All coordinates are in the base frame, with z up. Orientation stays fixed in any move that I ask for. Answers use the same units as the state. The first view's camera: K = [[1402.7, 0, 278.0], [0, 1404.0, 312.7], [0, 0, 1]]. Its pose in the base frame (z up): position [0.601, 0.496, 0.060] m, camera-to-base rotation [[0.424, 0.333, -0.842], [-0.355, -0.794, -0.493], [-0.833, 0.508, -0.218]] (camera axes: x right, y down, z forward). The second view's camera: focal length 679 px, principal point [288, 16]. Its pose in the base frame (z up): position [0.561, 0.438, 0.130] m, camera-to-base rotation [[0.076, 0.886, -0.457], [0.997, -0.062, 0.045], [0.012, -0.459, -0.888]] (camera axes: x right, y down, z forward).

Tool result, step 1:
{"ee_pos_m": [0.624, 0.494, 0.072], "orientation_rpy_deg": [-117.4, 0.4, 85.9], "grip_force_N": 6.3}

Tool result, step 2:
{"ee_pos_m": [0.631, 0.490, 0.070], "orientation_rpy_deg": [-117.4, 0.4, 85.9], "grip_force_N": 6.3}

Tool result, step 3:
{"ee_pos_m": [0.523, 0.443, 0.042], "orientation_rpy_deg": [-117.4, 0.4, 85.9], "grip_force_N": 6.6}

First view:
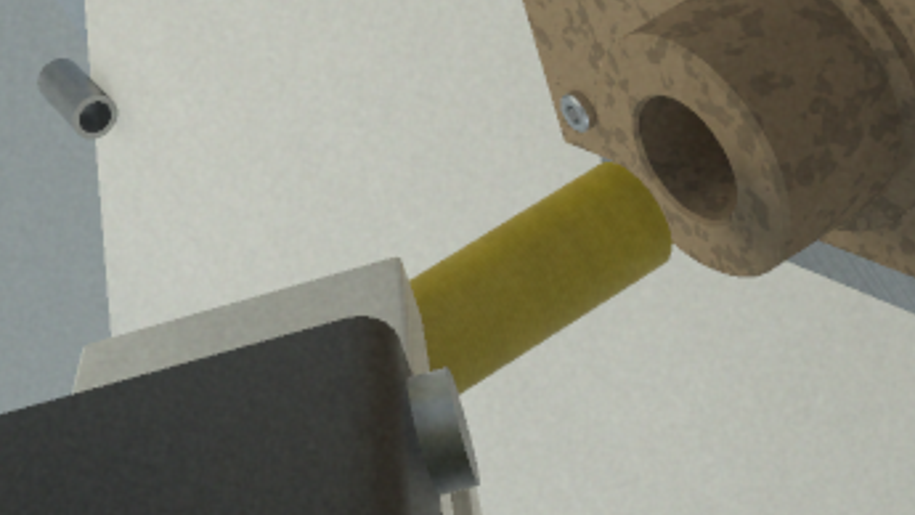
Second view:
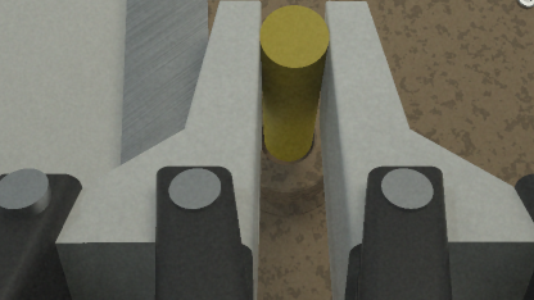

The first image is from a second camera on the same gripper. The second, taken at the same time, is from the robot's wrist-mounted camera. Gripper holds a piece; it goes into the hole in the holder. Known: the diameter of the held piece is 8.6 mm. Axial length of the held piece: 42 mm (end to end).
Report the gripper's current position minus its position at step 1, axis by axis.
[-0.101, -0.051, -0.030]

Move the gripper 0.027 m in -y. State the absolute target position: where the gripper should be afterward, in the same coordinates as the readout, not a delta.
[0.523, 0.416, 0.042]

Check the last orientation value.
[-117.4, 0.4, 85.9]

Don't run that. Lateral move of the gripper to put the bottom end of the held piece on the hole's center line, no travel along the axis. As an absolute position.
[0.521, 0.443, 0.042]
